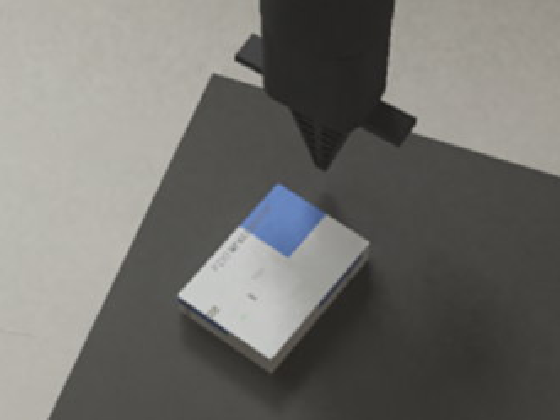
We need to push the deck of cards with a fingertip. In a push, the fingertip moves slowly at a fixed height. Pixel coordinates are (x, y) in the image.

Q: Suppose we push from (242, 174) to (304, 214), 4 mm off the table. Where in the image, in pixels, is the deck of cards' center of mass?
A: (274, 276)

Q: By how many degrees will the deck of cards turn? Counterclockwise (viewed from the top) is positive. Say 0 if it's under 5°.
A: -20
